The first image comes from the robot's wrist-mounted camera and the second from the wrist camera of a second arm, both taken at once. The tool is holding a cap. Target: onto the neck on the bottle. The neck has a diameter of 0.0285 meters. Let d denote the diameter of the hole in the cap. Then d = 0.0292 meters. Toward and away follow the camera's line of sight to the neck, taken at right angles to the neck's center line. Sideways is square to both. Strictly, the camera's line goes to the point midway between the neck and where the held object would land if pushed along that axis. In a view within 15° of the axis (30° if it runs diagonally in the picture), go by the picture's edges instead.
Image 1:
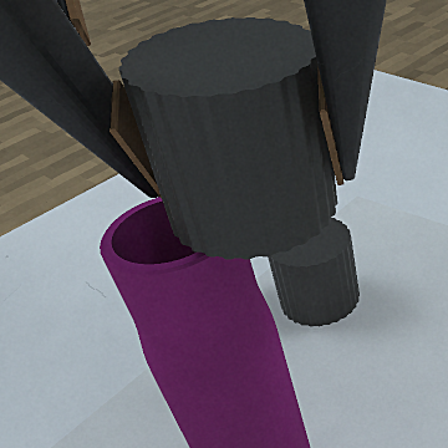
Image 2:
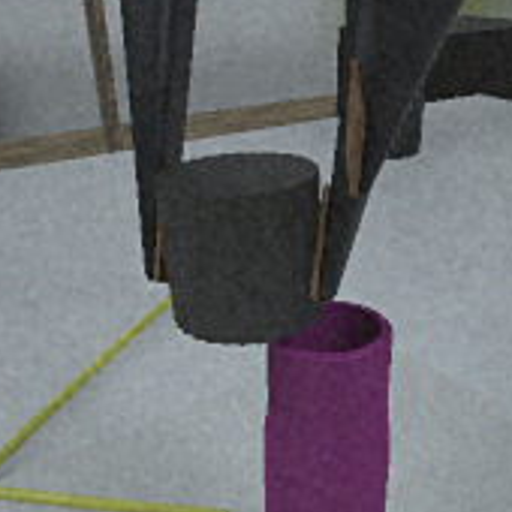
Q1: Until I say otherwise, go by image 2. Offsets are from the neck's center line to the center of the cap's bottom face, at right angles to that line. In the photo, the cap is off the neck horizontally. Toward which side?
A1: The left side
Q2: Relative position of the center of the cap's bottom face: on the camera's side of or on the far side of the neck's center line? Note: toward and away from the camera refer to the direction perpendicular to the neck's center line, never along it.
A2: Far side
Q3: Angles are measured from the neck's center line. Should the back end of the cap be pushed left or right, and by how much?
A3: Right, 2°
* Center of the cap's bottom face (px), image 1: (255, 208)
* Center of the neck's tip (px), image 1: (168, 229)
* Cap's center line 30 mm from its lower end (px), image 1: (221, 57)
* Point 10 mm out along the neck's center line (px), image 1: (152, 186)
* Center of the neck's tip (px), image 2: (329, 326)
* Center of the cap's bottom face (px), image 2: (248, 310)
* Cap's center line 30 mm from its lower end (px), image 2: (236, 176)
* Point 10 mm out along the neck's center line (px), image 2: (330, 285)
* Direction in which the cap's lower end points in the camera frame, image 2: [0.06, 0.84, 0.54]
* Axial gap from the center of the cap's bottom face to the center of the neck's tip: 2.4 mm
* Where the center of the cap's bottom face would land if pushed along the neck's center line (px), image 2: (248, 319)
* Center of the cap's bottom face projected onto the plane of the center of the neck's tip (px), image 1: (257, 218)
